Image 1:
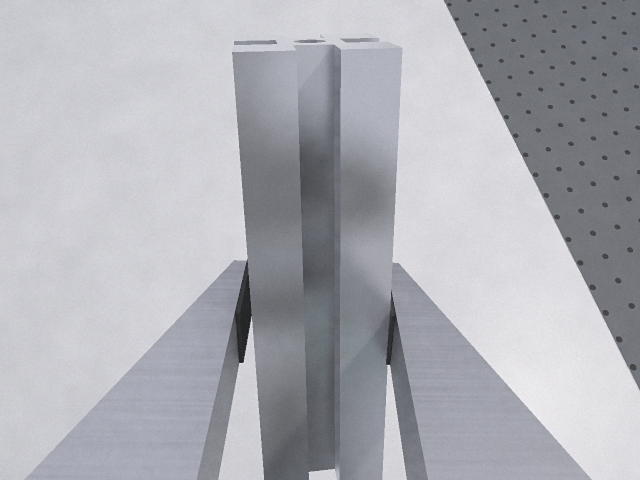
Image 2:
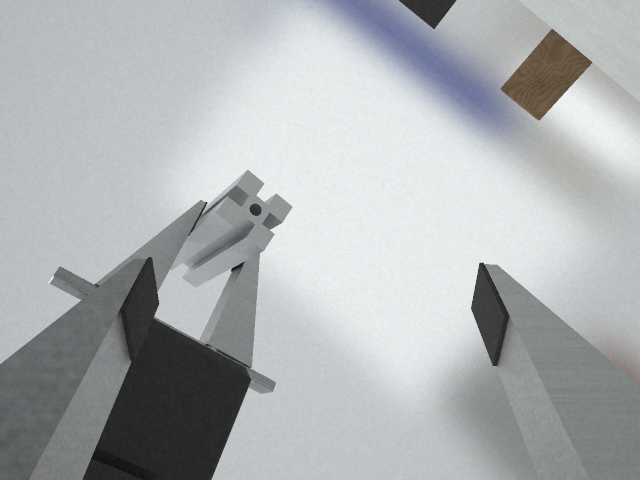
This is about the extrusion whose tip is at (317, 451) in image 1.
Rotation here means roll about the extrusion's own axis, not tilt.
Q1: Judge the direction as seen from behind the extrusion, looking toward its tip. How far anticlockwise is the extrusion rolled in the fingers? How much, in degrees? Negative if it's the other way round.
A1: 7
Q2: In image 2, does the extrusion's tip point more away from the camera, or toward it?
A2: Toward
